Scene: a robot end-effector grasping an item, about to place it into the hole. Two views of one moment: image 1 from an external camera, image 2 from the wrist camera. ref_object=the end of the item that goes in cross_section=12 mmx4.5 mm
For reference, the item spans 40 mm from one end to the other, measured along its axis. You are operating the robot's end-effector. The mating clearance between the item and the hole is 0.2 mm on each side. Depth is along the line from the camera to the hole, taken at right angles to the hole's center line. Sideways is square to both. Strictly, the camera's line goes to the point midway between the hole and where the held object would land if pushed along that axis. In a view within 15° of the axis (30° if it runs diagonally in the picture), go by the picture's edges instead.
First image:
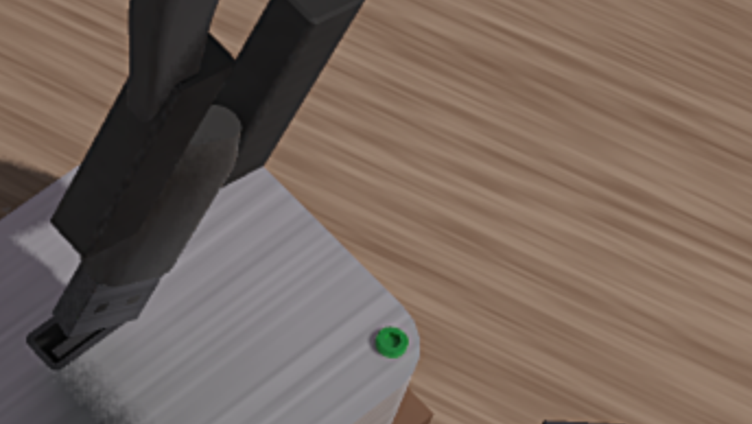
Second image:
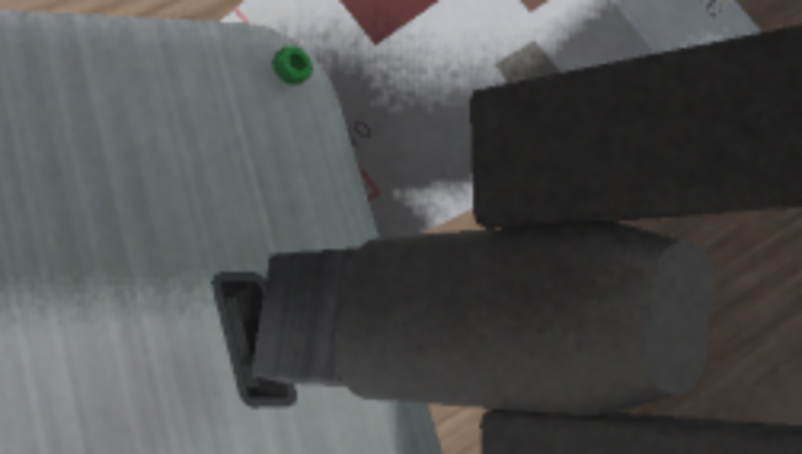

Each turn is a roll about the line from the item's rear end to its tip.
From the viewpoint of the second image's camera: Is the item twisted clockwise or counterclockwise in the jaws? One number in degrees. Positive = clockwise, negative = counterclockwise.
12
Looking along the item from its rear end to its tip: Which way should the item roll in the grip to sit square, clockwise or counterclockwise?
Counterclockwise
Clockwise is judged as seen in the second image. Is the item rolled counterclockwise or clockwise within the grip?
Clockwise
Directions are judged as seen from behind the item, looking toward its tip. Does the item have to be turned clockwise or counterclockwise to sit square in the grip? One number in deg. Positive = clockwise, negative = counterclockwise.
-12
